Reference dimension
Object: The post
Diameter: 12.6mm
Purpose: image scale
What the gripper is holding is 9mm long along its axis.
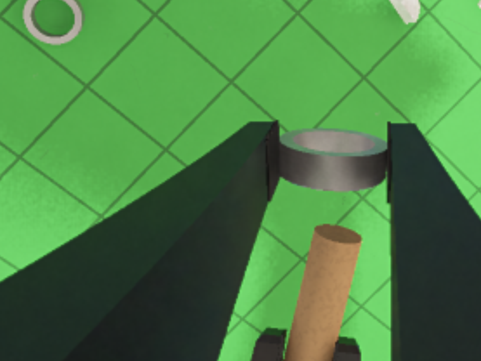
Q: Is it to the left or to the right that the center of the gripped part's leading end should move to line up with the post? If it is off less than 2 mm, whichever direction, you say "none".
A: Right

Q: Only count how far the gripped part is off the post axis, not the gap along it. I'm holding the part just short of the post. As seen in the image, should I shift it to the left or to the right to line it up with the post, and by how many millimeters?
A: To the right, 5 mm

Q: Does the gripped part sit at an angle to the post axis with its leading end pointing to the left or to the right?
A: Right

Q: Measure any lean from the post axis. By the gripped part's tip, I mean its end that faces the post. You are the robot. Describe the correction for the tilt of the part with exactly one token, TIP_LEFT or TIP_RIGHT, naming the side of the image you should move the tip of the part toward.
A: TIP_LEFT

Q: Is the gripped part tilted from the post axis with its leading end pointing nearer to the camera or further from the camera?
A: Further
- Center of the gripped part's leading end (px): (331, 174)
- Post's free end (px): (338, 233)
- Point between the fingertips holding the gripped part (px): (333, 149)
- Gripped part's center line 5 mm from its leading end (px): (333, 155)
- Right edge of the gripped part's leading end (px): (385, 178)
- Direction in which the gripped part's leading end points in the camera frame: [-0.09, 0.97, 0.24]
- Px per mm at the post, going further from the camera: 1.3
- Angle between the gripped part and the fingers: 94 degrees
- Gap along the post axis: 15 mm
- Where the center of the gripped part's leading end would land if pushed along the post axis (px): (318, 228)
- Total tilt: 9 degrees
